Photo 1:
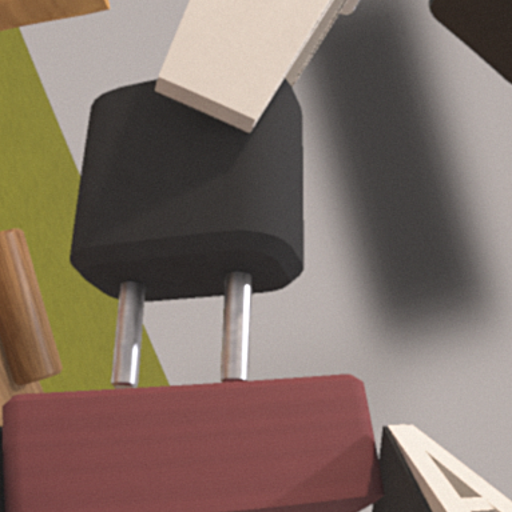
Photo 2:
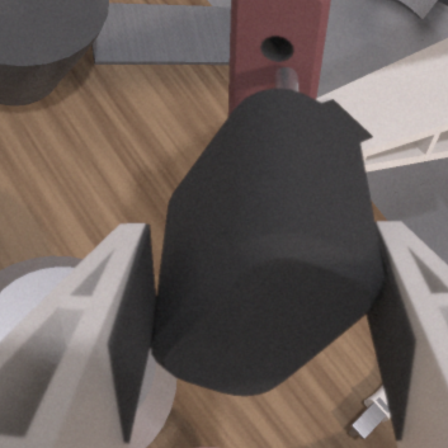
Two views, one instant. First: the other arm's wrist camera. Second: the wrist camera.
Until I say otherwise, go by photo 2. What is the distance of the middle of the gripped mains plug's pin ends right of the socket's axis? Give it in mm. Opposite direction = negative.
-2
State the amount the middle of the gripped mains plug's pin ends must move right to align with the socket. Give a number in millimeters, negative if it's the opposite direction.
2
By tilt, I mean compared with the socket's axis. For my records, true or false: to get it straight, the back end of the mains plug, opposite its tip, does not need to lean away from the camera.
False
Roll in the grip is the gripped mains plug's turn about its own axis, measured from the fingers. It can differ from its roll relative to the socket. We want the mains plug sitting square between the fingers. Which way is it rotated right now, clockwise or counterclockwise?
Right now it's rotated clockwise, by 32°.
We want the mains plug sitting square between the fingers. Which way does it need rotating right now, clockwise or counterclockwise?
It needs rotating counterclockwise, by 32°.
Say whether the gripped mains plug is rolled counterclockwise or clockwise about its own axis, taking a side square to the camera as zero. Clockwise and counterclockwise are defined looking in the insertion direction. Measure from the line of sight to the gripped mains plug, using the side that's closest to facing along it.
clockwise
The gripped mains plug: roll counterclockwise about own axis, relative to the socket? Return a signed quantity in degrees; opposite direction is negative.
-28
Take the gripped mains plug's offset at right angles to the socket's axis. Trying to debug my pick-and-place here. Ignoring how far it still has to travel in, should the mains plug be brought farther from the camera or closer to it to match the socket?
Closer
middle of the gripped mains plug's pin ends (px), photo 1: (177, 386)
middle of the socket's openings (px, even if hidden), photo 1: (204, 399)
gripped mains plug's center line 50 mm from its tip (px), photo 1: (195, 120)
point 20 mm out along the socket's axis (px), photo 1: (191, 285)
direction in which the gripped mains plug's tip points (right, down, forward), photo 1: [-0.06, 0.95, -0.30]
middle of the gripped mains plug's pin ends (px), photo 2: (259, 109)
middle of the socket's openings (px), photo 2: (274, 85)
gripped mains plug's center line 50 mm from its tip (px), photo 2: (261, 316)
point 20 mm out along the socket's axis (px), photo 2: (259, 161)
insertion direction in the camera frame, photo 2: [0.14, -0.72, 0.68]
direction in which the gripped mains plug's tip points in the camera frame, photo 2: [-0.01, -0.62, 0.78]
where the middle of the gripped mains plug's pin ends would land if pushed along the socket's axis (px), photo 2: (262, 98)
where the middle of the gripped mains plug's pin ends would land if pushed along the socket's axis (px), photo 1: (179, 405)
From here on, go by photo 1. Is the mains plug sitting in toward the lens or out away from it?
out
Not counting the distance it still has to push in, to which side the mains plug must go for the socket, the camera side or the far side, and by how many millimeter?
To the camera side, 2 mm.
